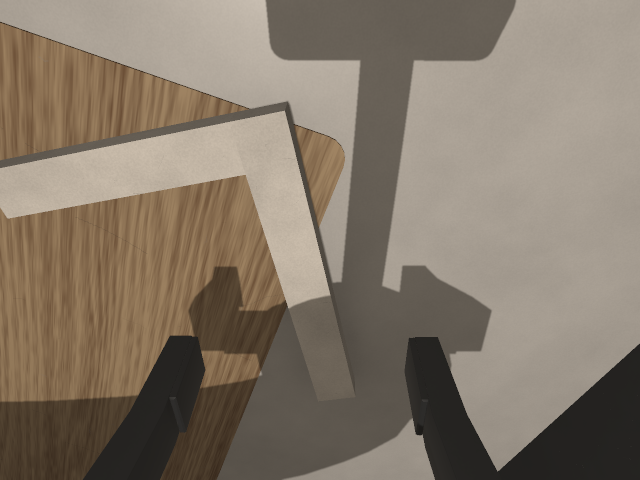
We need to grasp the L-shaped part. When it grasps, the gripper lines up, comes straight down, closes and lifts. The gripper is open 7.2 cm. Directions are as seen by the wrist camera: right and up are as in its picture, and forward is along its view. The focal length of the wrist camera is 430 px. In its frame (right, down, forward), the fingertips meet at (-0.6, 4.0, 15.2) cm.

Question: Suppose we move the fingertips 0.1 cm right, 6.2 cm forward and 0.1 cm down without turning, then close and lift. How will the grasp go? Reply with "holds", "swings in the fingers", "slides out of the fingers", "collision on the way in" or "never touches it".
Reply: holds

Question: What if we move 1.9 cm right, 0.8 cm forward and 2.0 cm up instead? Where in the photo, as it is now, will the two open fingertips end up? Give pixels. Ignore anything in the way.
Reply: (258, 292) and (452, 293)

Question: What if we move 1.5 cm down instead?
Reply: (202, 395) and (406, 396)

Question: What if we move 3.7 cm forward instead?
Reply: (225, 330) and (389, 331)

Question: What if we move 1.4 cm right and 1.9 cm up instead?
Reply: (240, 300) and (445, 300)
